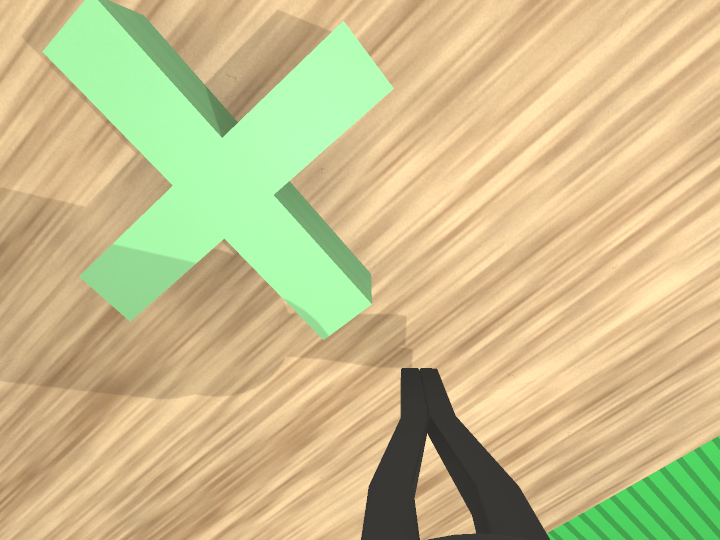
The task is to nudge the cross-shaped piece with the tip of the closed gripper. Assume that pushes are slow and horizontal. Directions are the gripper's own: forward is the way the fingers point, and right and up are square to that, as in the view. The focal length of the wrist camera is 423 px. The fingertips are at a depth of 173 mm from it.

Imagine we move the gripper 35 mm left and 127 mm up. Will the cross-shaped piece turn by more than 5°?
Yes

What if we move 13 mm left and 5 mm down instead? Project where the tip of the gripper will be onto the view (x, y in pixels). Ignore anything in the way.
(387, 388)

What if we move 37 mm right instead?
(509, 378)
